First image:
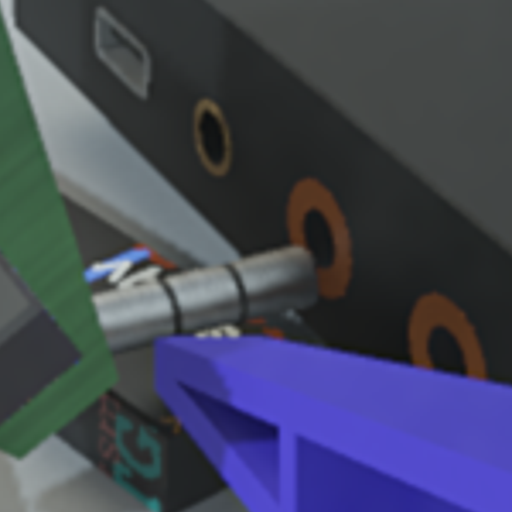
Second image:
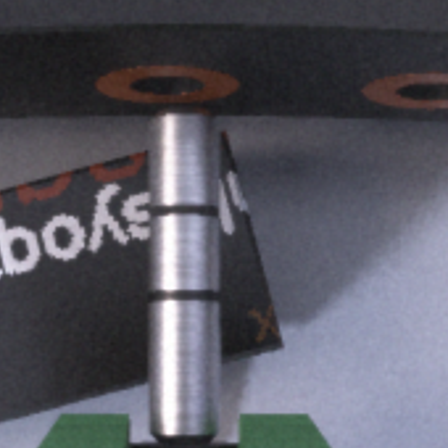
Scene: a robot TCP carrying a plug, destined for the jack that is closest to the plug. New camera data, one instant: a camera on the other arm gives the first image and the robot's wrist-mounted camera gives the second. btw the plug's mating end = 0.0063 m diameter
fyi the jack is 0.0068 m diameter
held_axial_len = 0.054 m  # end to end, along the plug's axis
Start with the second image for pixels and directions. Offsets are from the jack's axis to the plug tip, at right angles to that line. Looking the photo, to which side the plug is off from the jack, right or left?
Right
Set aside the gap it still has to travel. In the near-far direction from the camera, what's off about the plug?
It's too far from the camera.
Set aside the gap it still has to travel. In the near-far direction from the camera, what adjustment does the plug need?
Move it nearer the camera.
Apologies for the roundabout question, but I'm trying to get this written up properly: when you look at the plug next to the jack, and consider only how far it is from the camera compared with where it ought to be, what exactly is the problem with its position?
It's too far from the camera
